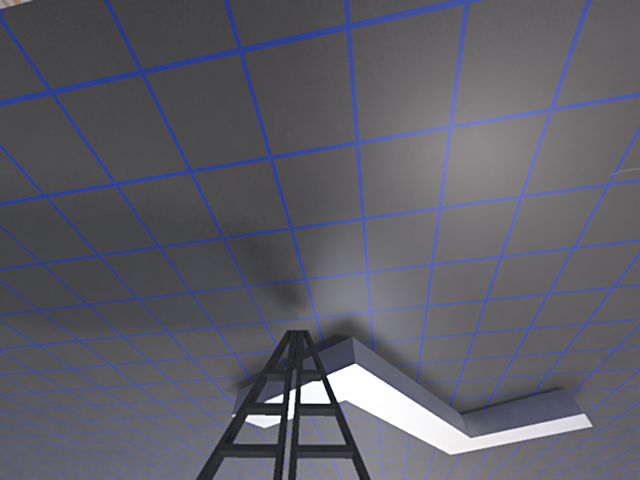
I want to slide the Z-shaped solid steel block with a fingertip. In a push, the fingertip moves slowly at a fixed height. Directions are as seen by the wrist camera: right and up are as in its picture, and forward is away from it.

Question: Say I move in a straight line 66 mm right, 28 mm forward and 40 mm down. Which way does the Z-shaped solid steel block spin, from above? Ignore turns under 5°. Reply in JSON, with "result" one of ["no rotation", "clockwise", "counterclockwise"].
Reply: {"result": "clockwise"}

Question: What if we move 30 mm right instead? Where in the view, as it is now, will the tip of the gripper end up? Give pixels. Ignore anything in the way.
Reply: [365, 333]

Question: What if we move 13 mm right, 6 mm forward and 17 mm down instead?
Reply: [327, 364]
